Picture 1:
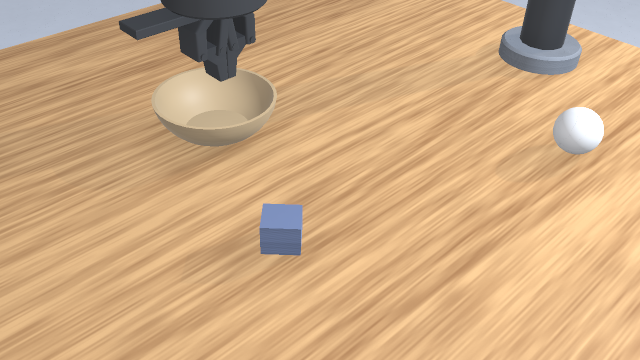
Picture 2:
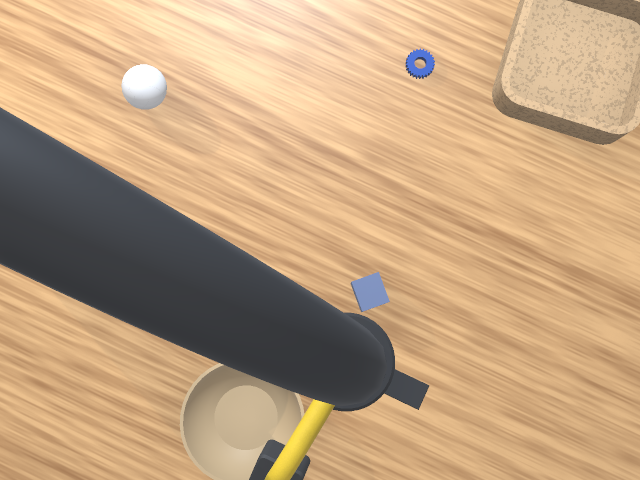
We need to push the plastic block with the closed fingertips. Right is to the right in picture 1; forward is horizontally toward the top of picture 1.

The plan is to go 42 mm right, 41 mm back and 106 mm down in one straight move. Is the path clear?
No
